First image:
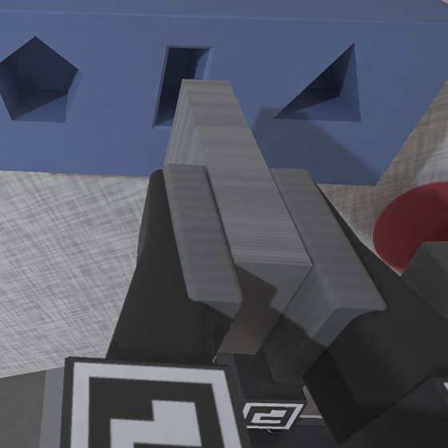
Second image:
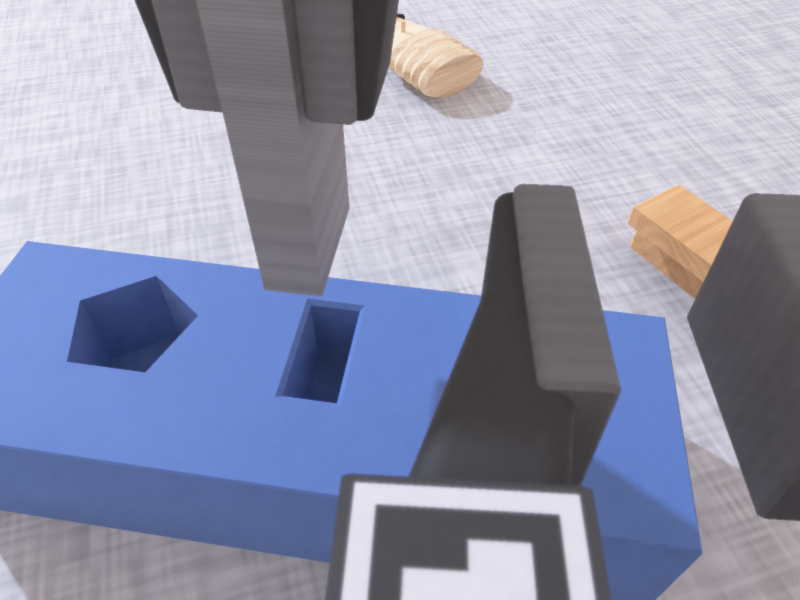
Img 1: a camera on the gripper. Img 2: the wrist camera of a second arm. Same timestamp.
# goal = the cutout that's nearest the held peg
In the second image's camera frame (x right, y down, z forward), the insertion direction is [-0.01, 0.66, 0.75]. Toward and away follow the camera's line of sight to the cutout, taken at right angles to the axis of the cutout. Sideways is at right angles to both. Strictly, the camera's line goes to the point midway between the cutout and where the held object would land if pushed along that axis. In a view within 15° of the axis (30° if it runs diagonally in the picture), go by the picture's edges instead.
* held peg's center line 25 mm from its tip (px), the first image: (211, 191)

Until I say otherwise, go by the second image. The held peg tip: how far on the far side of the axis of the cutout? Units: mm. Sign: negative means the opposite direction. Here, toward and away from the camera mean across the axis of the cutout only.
4

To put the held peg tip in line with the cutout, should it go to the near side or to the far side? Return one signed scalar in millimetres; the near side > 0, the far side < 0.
4
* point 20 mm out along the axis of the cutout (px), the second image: (314, 282)
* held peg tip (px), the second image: (309, 246)

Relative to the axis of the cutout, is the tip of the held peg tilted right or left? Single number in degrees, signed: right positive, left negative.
1

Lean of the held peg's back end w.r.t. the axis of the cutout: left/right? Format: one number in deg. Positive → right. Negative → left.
-1
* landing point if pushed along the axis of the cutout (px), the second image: (320, 334)
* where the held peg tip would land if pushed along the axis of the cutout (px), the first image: (179, 79)
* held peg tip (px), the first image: (193, 126)

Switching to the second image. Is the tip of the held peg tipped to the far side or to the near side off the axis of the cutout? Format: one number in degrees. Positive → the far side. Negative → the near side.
0
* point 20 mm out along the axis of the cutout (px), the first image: (192, 127)
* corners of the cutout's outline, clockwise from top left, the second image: (310, 302), (359, 308), (336, 400), (281, 393)
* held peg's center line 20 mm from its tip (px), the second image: (295, 154)
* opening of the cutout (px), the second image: (322, 348)

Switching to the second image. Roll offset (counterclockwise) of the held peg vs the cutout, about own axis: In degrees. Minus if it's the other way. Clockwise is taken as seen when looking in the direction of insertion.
0
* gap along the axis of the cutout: 25 mm
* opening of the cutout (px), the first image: (181, 91)
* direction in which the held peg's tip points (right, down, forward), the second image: [0.00, 0.66, 0.75]

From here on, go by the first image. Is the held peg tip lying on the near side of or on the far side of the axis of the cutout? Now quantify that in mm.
4 mm to the near side

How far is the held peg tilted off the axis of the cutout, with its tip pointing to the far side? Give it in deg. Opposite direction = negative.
0
